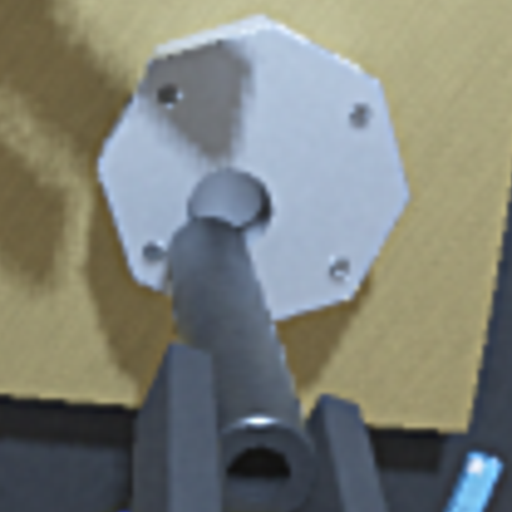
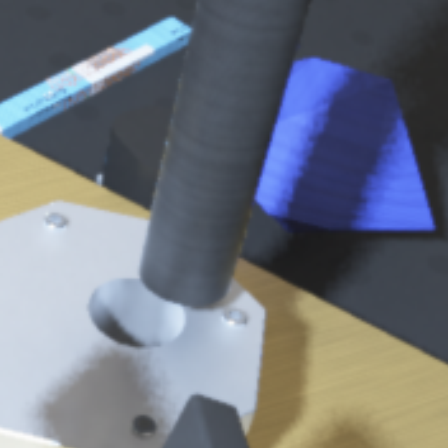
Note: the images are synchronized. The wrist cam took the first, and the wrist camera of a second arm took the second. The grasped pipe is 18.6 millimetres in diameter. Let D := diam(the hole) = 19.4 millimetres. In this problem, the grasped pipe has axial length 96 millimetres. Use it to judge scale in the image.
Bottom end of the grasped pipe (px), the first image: (207, 256)
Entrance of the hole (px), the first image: (229, 210)
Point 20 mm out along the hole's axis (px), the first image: (235, 232)
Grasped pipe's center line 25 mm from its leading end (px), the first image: (216, 297)
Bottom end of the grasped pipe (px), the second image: (184, 276)
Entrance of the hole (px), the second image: (136, 312)
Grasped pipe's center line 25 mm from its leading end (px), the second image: (210, 173)
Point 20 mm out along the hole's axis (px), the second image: (155, 239)
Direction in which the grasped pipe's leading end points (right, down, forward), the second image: [-0.09, 0.75, 0.65]
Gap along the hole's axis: 5.8 mm
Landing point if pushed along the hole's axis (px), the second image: (178, 296)
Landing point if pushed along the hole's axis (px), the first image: (206, 249)

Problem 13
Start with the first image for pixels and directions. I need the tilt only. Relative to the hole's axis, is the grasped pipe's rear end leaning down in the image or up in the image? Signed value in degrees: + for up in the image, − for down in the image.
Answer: -4

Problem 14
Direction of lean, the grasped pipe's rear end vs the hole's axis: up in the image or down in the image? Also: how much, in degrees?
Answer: 4 degrees down

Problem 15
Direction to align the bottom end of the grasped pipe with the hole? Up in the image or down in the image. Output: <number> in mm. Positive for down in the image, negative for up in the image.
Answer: -9.1

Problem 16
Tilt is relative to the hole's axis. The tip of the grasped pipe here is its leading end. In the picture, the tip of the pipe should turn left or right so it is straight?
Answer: right

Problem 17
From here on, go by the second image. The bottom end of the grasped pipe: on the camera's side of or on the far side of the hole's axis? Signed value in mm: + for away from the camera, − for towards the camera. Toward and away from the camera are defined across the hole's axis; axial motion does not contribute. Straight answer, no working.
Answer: 7.6

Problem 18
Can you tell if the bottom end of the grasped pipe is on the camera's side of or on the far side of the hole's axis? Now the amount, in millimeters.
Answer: 7.6 mm to the far side
